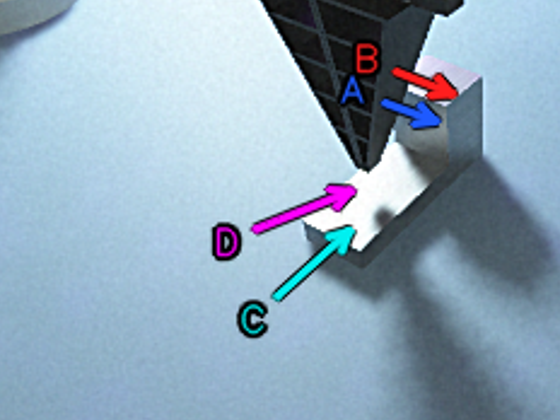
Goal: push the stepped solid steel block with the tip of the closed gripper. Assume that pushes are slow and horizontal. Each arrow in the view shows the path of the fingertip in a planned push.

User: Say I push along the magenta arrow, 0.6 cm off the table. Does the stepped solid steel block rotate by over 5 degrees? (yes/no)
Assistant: yes
